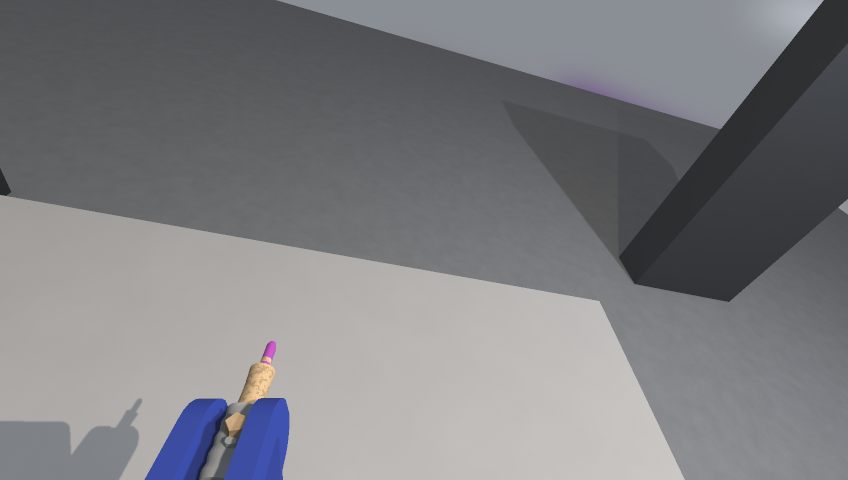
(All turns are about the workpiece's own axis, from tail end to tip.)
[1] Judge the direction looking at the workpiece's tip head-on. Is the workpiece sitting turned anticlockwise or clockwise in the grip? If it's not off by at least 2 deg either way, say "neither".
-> Anticlockwise
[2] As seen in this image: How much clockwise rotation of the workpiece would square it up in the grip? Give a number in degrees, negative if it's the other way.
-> -13
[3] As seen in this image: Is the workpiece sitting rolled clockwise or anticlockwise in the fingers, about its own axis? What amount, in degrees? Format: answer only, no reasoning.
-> 13 deg clockwise
